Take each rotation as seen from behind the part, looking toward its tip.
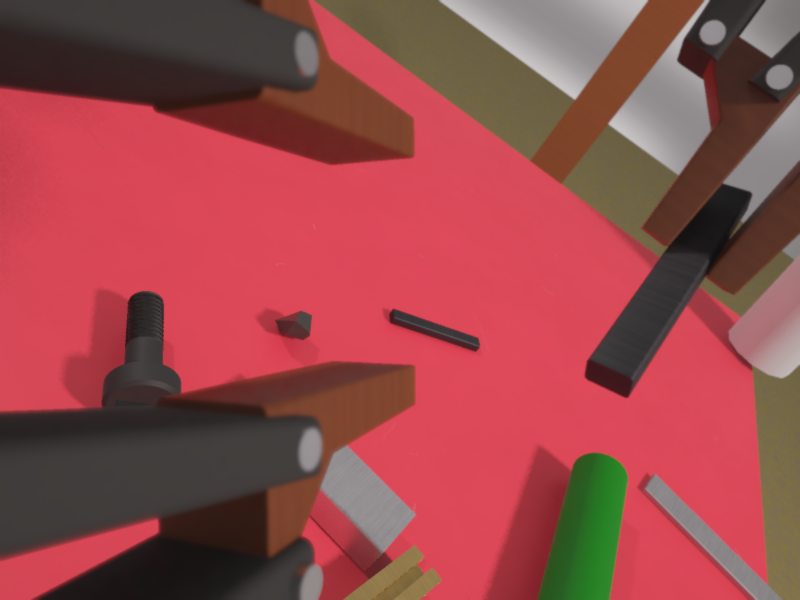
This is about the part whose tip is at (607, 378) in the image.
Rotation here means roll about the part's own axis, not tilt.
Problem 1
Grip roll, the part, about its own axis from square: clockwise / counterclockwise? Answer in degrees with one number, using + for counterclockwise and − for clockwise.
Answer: -22
